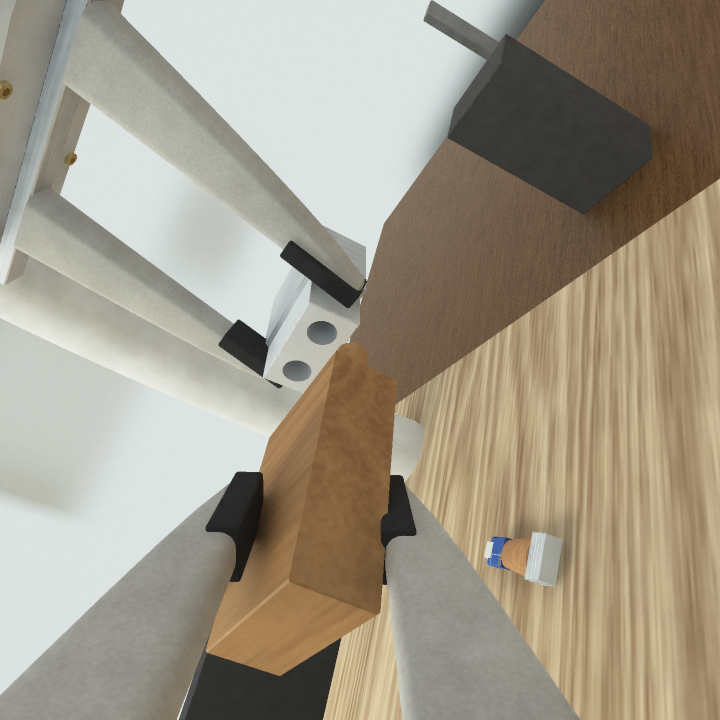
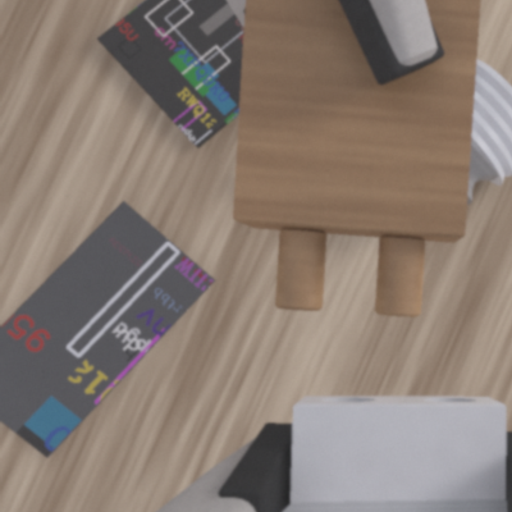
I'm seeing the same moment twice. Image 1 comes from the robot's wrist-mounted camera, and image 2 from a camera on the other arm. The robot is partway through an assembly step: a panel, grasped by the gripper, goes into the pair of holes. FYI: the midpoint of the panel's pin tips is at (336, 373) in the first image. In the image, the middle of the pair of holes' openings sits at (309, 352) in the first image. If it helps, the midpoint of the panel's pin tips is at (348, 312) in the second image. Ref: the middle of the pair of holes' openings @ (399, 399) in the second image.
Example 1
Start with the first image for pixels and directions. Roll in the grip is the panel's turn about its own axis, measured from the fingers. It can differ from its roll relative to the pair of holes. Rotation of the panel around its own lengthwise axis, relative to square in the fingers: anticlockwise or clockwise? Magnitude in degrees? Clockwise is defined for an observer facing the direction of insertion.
28.7 degrees clockwise
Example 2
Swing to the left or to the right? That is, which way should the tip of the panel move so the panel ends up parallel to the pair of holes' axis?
left
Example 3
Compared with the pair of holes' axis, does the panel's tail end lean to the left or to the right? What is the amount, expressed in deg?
5.7 degrees left
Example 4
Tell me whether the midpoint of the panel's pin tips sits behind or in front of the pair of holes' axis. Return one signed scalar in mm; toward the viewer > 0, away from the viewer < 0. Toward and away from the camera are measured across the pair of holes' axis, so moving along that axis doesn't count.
6.8
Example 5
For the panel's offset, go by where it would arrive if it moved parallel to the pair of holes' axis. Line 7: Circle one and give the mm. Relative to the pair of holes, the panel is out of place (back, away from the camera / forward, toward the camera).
Forward, toward the camera, 6.8 mm
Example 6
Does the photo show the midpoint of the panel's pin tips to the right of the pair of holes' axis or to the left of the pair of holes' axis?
right
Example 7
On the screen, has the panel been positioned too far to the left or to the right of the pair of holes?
It has been positioned too far to the right.
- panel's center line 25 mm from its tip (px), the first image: (323, 438)
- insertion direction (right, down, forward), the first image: [0.00, -0.66, 0.76]
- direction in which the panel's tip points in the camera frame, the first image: [0.10, -0.65, 0.76]
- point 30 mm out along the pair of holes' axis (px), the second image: (402, 236)
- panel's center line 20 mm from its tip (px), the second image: (355, 206)
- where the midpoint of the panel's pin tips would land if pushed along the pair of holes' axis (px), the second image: (346, 397)
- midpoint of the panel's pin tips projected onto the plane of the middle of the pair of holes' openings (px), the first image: (338, 338)
